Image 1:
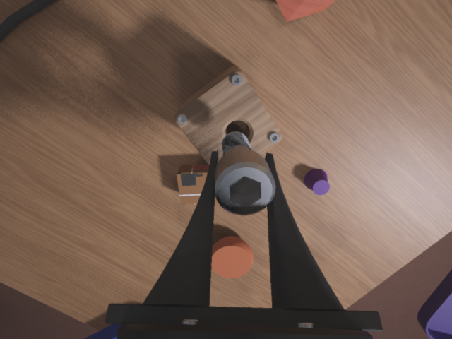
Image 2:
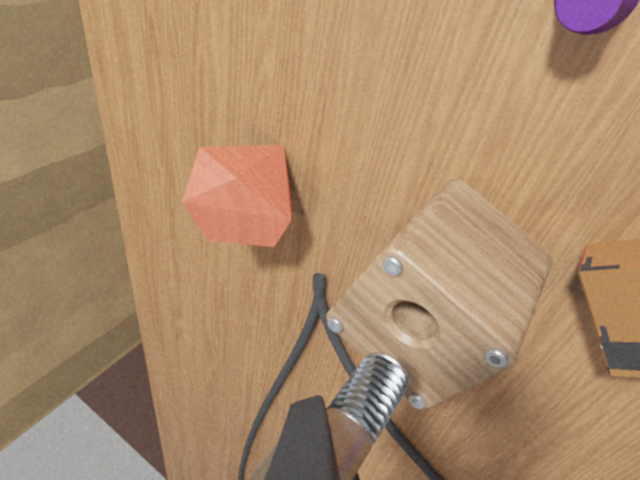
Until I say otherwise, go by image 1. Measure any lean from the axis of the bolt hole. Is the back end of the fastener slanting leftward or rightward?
It slants rightward.
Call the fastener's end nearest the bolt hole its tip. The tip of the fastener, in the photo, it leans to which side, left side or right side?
left
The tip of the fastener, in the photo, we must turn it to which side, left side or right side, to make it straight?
right
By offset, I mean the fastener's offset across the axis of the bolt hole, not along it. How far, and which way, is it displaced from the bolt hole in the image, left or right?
2 mm left
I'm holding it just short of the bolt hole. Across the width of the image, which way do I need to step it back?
To the right.
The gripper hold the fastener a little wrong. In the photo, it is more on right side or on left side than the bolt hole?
Left side
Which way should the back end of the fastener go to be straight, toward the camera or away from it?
Toward the camera, by 2°.
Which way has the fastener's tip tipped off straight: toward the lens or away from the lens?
Toward the lens, by 2°.
